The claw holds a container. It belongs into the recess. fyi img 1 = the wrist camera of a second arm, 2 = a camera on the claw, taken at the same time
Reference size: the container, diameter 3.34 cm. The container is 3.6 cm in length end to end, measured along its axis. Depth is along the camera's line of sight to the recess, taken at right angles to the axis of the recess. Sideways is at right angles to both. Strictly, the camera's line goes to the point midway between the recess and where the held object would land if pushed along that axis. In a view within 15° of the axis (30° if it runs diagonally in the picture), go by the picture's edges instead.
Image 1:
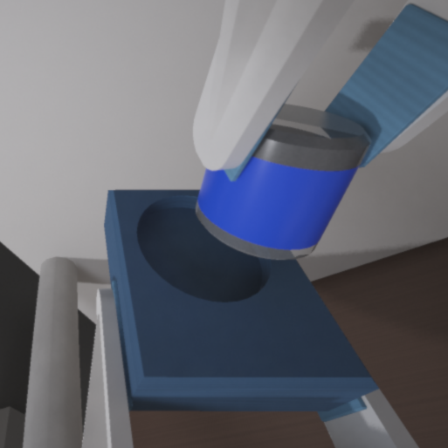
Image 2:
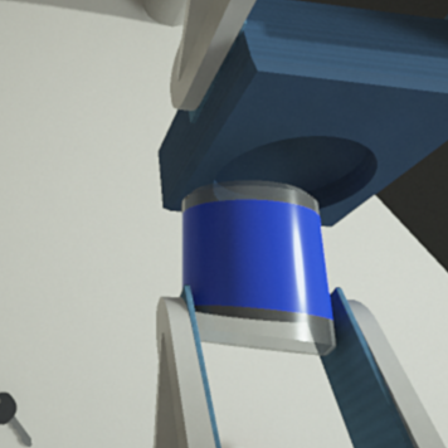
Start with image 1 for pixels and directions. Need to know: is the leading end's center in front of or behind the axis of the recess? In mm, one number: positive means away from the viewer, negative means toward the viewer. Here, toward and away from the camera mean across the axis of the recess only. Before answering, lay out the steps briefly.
Image 1: leading end at (249, 226), recess at (200, 240)
Image 2: leading end at (246, 198), recess at (290, 181)
Let g be the gap along the axis, d the offset away from image 1's camera, and s the offset to the right in image 1
s ≈ 10.3 mm
In image 1 it looks 10.9 mm out along the axis: 0.66 g + 0.75 d - 0.05 s = 10.9
In image 2 it looks -11.7 mm across the axis (right is positive): -0.96 d - 0.27 s = -11.7
Solving: g = 6.7 mm, d = 9.3 mm
Final answer: +9.3

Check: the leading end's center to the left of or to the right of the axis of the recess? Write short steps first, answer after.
Leading end at (249, 226), recess at (200, 240)
Gap along the axis ≈ 6.8 mm
Pushed straight in, it lands at (241, 239)
Its miss has a component of 35.5 px to the right
Scale that way ≈ 3.45 px/mm
Offset = 35.5 / 3.45 = 10.3 mm
Final answer: Right

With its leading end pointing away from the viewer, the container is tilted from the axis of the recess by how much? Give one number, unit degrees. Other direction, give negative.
-11

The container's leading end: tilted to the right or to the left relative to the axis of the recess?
Right
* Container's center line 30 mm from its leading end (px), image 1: (283, 138)
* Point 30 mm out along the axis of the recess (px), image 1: (231, 173)
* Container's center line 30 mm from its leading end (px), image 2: (253, 319)
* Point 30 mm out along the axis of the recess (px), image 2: (322, 289)
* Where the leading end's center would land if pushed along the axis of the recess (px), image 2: (241, 177)

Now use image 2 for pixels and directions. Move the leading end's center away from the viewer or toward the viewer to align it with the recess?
Away

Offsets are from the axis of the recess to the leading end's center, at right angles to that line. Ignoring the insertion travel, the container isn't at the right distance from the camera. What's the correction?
Move it farther from the camera.
